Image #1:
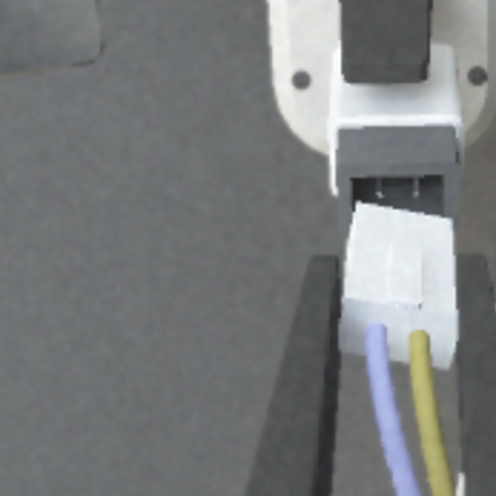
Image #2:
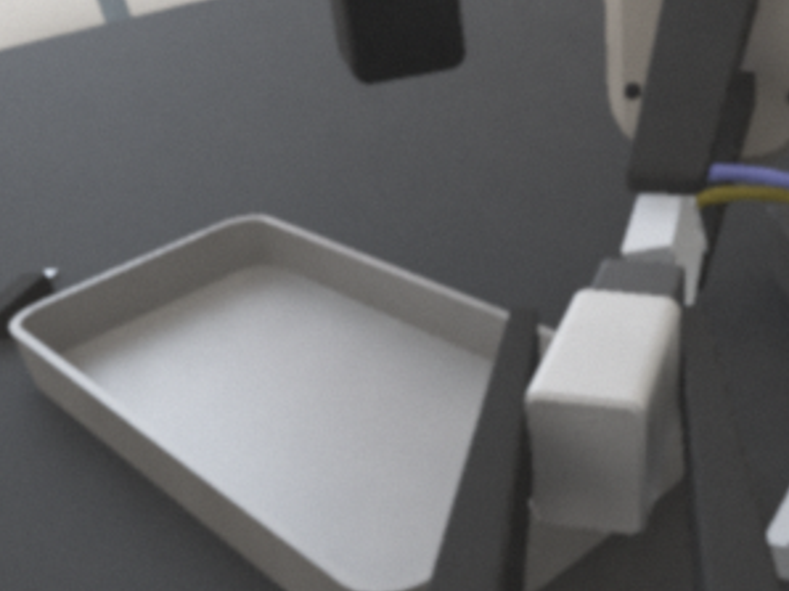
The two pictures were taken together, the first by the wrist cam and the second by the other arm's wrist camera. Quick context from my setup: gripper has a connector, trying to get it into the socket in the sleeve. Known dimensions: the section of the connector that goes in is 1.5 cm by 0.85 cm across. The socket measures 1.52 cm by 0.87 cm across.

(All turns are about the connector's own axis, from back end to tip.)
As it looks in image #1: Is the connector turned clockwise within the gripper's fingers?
Yes

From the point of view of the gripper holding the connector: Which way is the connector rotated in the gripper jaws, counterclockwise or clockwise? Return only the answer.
Clockwise

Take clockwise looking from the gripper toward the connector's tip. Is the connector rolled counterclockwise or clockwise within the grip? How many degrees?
Clockwise, 13°

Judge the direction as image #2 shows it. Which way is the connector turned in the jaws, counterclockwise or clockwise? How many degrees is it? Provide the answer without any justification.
Counterclockwise, 13°

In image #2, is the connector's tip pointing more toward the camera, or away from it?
Toward
